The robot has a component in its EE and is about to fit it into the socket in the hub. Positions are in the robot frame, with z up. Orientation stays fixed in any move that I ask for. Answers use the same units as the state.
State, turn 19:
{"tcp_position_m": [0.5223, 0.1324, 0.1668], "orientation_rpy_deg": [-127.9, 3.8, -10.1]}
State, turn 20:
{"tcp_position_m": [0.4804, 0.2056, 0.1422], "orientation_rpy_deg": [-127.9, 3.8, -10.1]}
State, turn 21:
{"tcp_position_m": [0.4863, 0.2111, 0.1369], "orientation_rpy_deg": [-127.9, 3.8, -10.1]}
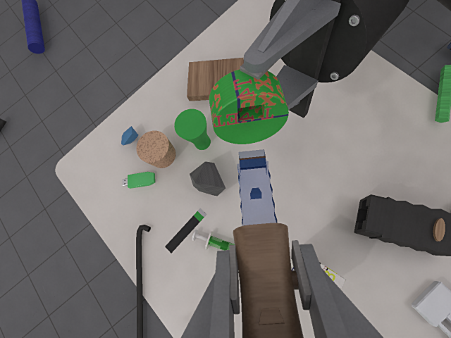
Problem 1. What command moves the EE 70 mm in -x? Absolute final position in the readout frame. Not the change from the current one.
[0.4163, 0.2111, 0.1369]
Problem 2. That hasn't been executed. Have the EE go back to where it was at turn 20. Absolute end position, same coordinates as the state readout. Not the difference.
[0.4804, 0.2056, 0.1422]
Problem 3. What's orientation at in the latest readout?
[-127.9, 3.8, -10.1]
